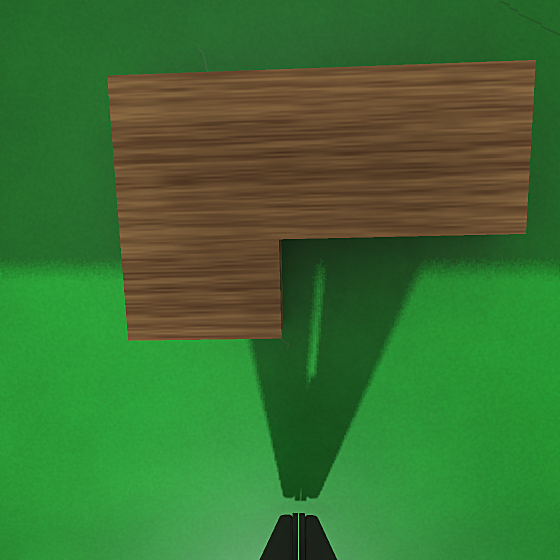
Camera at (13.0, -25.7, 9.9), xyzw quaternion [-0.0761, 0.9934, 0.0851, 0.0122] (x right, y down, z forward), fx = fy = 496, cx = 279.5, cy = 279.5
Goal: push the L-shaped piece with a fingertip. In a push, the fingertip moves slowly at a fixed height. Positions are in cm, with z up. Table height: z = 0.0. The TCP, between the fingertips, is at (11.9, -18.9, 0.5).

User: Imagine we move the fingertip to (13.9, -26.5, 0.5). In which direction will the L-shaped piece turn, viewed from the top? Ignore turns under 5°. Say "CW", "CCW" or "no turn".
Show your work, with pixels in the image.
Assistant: The push goes from (298, 525) to (257, 144).
In the image, it goes mostly up.
The center of mass is at (294, 184).
The push's line passes left of the center of mass.
Pushing up, left of the center of mass, turns it clockwise.
Answer: CW

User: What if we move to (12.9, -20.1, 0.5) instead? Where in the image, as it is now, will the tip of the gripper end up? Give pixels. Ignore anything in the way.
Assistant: (262, 469)
